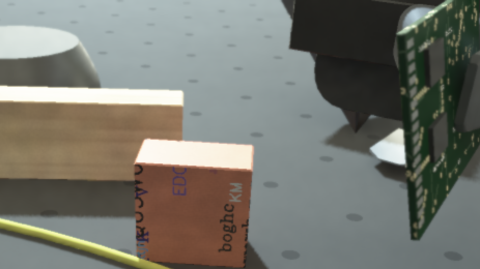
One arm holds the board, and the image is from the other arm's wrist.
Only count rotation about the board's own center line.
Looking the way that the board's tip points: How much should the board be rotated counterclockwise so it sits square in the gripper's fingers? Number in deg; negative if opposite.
14

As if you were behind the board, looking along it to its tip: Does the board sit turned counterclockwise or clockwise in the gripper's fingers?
Clockwise
